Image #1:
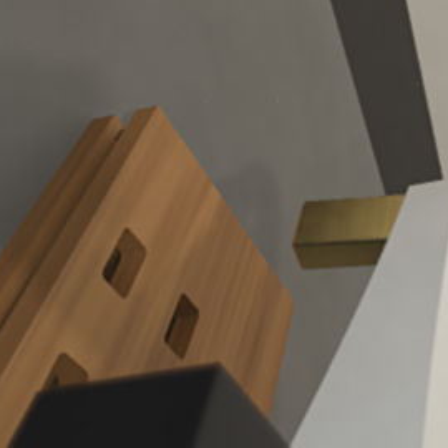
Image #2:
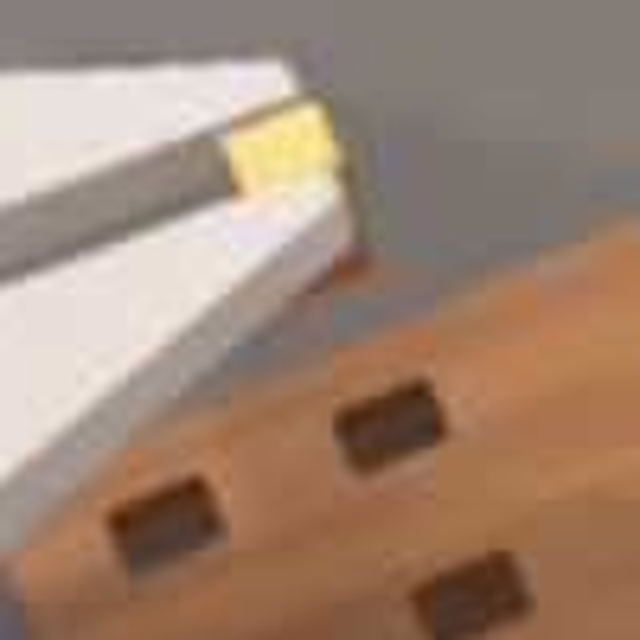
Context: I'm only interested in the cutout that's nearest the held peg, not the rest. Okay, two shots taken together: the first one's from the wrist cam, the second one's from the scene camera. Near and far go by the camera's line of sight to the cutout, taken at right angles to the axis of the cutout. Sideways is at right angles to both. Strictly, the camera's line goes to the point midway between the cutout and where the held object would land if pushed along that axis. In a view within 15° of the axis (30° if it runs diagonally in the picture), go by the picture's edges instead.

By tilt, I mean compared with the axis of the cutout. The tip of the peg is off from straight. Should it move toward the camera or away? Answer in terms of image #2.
toward

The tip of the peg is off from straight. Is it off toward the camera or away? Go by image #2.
away

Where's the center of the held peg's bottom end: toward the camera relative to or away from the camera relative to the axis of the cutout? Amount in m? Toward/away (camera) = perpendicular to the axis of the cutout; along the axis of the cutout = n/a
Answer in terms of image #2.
away, 0.0013 m

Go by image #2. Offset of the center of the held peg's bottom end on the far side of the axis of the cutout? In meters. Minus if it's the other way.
0.0013

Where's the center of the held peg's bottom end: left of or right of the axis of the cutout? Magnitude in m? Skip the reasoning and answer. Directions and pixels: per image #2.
left, 0.0024 m
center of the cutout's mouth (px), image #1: x=125, y=262
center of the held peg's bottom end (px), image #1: x=301, y=235
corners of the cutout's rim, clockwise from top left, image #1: x=126, y=224, x=148, y=251, x=125, y=301, x=100, y=275
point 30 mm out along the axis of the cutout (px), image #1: x=258, y=238
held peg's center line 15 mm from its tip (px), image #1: x=376, y=230
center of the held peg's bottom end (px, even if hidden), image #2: x=314, y=260
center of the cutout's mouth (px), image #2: x=391, y=426
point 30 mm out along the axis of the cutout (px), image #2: x=353, y=306
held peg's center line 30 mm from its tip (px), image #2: x=283, y=163
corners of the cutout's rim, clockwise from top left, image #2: x=326, y=415, x=426, y=372, x=456, y=436, x=355, y=480
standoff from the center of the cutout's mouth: 0.0404 m
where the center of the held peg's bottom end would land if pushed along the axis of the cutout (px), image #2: x=368, y=423
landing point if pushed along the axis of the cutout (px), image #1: x=117, y=267

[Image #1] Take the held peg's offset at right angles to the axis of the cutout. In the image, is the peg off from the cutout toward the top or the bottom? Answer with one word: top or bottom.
bottom

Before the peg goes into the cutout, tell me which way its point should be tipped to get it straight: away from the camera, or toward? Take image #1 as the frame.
Away

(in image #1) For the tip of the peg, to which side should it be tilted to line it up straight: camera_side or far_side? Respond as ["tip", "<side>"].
["tip", "far_side"]

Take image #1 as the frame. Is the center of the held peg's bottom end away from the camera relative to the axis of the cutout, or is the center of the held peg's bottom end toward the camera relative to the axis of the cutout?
toward

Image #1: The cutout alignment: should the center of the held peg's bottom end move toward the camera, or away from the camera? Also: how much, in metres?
away, 0.0026 m
